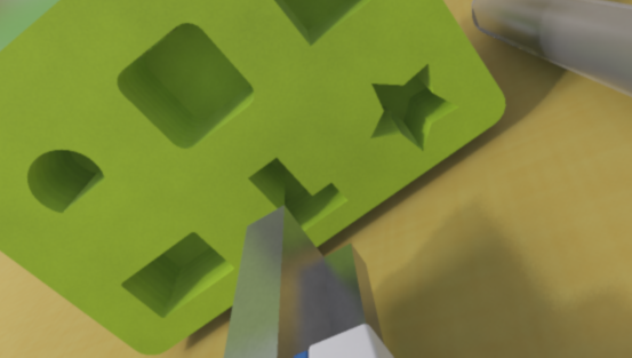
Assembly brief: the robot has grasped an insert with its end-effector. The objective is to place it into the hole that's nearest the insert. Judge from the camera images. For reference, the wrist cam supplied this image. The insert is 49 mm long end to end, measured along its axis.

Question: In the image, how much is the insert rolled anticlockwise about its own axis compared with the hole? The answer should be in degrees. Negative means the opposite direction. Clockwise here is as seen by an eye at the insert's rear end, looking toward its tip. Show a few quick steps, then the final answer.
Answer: Across its tip, its midline runs from (250, 277) to (340, 227)
Matched to the hole, that would run from (254, 280) to (337, 224)
So it's rolled about 6° clockwise
=> -6

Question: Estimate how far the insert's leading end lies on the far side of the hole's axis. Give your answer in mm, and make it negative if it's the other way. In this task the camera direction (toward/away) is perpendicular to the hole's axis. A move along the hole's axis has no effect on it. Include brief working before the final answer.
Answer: Tip at (295, 252), hole at (289, 196)
Gap along the axis ≈ 28.3 mm
Pushed straight in, it lands at (293, 184)
Its miss has a component of 12.2 px nearer to the camera
Scale that way ≈ 3.0 px/mm
Offset = 12.2 / 3.0 = 4.1 mm
=> -4.1

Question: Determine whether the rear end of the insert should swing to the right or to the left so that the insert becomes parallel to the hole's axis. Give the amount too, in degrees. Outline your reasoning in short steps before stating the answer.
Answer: Tip at (295, 252)
20 mm back along its center line: (294, 332)
If it were straight, that would be at (296, 332)
The difference has a component of 1.8 px to the left
At about 5.7 px/mm, that's 1.8 / 5.7 = 0.3 mm
Its rear end leans asin(0.3 / 20) = 1° that way, so its tip points to the right
=> right, 1 degree

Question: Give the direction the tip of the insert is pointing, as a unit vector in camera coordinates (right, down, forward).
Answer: [-0.08, -0.31, 0.95]

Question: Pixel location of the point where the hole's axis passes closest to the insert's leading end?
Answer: (289, 268)
